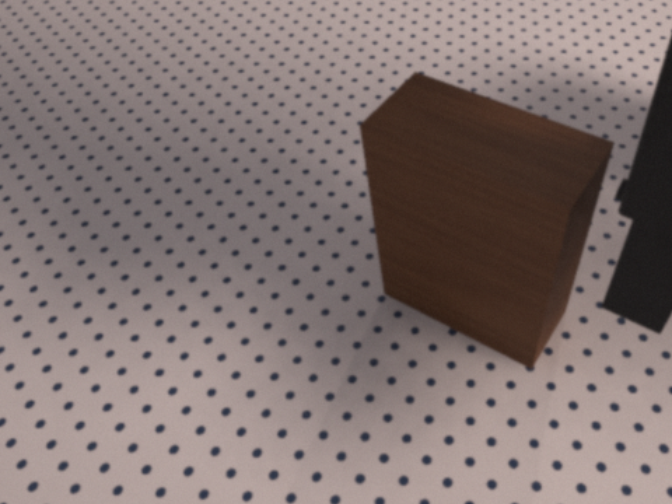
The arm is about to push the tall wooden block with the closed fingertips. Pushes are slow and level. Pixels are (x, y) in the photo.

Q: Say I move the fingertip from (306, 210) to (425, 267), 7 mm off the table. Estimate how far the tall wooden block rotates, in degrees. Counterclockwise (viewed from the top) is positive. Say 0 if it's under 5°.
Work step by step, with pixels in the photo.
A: In the photo, it goes mostly right.
The center of mass is at (478, 232). Projected to the push's height, it's at (474, 291).
The push's line passes through the center of mass.
Pushing right, through the center of mass, slides it with almost no turn.
Answer: 0
